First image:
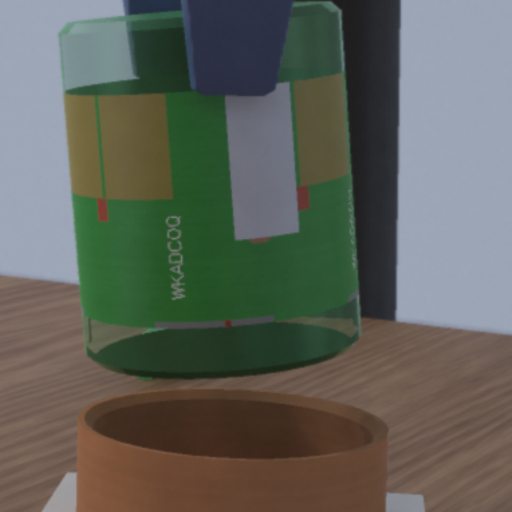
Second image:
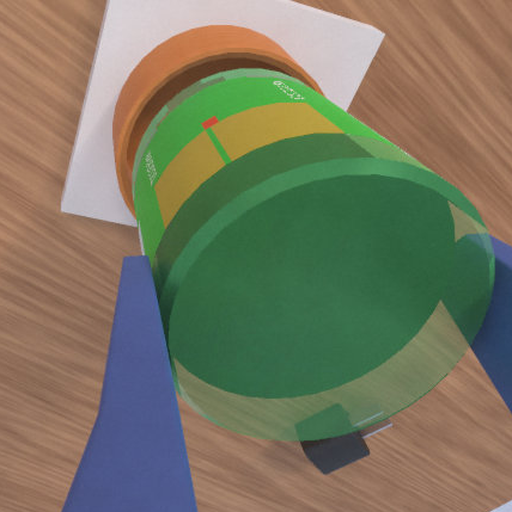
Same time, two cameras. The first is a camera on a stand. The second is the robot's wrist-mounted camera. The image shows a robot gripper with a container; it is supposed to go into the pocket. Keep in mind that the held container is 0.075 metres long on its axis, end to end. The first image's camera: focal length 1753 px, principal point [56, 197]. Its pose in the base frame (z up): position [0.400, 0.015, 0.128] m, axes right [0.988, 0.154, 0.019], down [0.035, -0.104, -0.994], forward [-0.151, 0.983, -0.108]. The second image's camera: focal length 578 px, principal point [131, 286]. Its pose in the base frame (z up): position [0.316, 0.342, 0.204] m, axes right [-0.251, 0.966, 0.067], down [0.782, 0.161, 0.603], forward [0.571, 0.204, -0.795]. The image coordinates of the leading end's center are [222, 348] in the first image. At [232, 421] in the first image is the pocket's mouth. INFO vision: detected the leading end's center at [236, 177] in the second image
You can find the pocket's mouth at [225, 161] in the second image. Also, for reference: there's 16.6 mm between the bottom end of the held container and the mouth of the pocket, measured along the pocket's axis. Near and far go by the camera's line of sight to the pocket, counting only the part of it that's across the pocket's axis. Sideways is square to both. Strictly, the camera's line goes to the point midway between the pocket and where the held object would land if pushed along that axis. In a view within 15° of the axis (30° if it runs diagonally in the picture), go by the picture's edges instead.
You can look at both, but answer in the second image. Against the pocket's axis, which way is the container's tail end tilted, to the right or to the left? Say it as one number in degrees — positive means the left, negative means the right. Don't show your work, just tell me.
-2

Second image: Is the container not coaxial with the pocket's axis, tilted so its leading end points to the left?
yes

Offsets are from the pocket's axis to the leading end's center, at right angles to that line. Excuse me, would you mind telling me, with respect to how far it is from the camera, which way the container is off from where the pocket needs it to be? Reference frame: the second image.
Too near the camera

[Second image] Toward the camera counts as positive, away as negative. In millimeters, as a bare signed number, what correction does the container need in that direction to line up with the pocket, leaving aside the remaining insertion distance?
-2.5

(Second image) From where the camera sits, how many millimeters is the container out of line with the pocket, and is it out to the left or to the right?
1.1 mm, to the right

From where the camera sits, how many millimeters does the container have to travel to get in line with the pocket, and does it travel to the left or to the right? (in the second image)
1.1 mm, to the left

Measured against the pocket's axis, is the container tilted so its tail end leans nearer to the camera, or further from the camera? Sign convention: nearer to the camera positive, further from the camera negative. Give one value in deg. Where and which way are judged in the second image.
5
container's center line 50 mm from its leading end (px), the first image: [206, 125]
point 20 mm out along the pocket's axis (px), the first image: [234, 333]
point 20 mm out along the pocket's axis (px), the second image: [238, 191]
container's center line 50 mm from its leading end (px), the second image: [287, 260]
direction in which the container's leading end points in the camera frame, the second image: [-0.06, -0.52, 0.85]
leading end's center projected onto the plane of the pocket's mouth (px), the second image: [225, 153]
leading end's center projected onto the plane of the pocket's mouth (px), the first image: [220, 421]

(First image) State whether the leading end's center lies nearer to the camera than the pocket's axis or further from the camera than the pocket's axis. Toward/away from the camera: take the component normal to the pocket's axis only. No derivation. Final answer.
nearer

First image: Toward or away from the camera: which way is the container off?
Toward the camera
